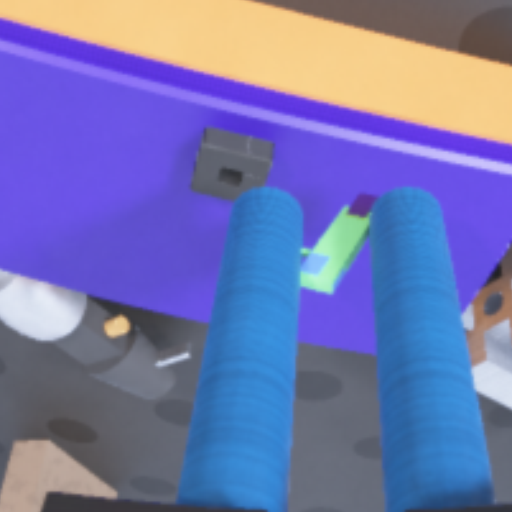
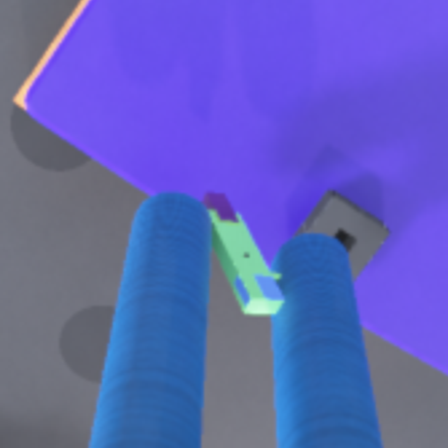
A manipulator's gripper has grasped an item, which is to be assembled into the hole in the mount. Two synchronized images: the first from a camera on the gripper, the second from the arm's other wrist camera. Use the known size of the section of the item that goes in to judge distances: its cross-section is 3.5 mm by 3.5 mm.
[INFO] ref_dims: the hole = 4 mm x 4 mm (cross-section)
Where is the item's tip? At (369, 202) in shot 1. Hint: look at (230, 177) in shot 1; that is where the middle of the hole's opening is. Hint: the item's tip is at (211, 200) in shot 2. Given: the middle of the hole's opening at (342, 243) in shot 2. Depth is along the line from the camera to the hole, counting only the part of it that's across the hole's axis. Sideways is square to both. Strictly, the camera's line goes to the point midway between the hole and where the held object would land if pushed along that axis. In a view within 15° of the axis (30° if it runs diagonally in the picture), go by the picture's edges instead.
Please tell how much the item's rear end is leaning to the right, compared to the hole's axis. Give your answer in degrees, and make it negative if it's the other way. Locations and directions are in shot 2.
4
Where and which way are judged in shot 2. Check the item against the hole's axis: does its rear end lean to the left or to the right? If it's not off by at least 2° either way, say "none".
right
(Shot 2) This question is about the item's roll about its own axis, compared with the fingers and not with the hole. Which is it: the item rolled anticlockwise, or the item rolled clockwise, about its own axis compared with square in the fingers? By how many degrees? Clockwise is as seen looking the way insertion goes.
Can't tell exactly from this view: somewhere between 15° clockwise and 19° anticlockwise. I'd look again from closer, or from another side.
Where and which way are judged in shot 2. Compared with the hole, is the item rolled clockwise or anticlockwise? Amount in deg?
Can't tell exactly from this view: somewhere between 0° and 34° anticlockwise. I'd look again from closer, or from another side.
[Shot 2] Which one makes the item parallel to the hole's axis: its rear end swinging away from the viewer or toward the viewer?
toward
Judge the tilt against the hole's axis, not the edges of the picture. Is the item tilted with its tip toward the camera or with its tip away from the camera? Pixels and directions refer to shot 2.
It's tilted 25° with its tip toward the camera.
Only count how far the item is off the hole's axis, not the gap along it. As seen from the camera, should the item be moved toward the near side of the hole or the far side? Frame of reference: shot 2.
far
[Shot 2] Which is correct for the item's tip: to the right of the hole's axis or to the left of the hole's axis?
left
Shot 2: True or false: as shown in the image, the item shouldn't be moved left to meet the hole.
True
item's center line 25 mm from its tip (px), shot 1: (316, 280)
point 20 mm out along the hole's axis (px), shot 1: (216, 265)
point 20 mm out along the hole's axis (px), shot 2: (369, 286)
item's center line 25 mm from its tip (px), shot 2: (263, 304)
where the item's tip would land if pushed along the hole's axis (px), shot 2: (210, 194)
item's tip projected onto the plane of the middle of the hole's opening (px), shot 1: (369, 188)
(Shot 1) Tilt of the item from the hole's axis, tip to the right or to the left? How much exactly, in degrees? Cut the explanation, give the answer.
right, 21°
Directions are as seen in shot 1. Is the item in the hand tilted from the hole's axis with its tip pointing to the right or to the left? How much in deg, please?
right, 21°
